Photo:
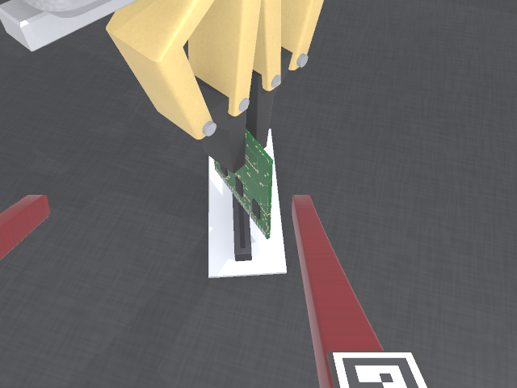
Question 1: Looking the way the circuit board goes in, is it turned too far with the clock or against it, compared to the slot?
Against it

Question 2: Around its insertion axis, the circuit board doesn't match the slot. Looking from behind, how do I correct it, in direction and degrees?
Clockwise by 28.8°

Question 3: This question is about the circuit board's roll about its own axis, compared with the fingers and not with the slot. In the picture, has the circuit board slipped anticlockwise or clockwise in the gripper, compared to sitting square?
clockwise

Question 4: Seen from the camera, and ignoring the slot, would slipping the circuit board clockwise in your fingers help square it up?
No

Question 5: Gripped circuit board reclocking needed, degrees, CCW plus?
+16.1°
